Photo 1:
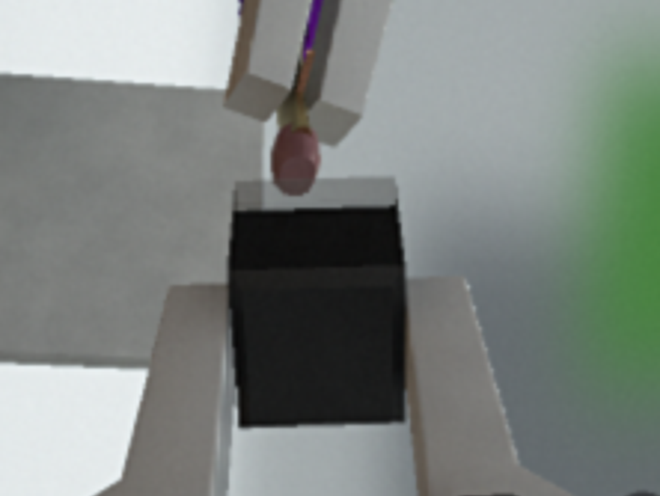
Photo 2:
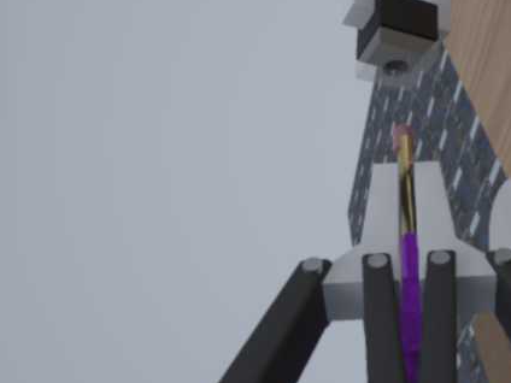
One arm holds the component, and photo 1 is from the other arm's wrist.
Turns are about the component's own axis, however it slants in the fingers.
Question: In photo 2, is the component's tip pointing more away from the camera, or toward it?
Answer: away
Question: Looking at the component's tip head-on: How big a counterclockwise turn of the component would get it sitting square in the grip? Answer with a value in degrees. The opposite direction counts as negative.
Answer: -9
